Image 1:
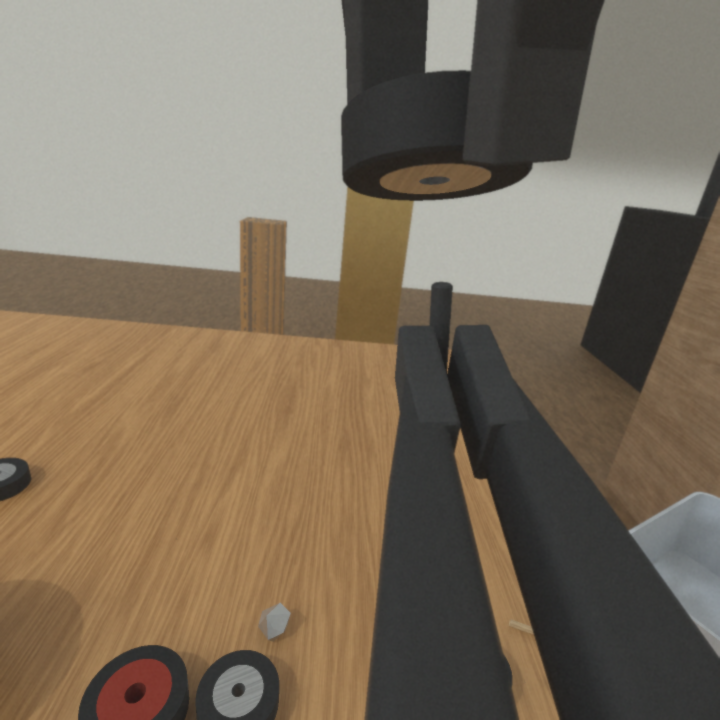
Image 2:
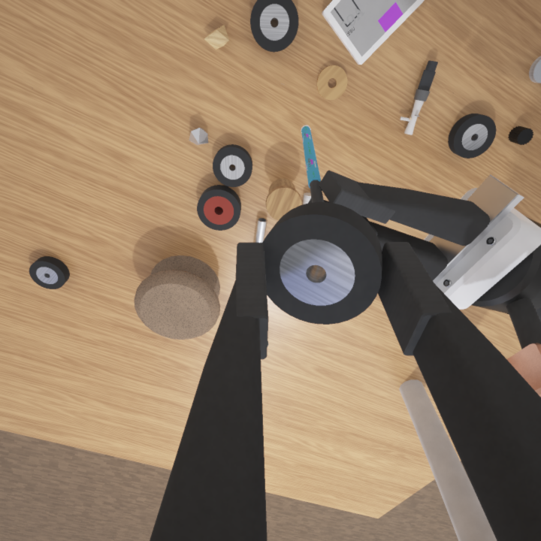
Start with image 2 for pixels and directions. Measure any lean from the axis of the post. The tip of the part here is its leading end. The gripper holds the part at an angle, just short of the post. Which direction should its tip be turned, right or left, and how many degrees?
Left, 13 degrees
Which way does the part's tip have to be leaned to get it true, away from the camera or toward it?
Toward
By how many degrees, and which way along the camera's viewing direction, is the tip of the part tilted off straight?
11° away from the camera
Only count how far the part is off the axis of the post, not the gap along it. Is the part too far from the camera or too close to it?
Too far from the camera, by 3 mm.
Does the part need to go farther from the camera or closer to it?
Closer to the camera, by 3 mm.
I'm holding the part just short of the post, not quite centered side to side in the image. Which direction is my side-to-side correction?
Rightward.
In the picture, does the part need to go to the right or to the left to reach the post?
It needs to go to the right.
